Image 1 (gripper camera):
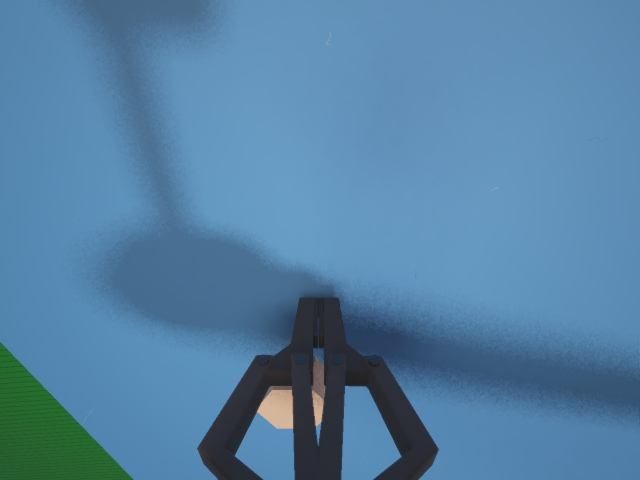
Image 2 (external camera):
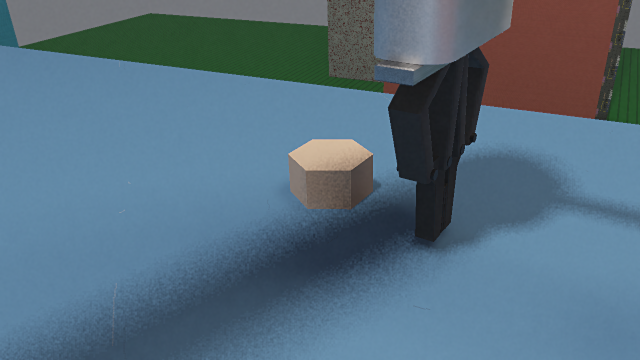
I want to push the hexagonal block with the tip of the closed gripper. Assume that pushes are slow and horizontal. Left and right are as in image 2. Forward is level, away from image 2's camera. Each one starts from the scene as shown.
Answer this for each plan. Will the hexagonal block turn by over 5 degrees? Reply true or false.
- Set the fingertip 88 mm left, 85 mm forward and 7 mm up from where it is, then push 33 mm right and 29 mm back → false
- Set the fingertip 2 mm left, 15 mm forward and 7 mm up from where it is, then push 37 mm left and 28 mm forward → false
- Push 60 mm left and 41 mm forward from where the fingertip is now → true
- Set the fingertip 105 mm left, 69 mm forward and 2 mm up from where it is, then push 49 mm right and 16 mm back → false
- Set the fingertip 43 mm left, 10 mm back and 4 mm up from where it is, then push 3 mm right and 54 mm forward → true
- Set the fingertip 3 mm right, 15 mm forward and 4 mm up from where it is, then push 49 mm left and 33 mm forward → false
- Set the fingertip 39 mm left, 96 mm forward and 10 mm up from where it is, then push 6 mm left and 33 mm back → false
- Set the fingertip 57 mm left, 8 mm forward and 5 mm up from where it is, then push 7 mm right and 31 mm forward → false
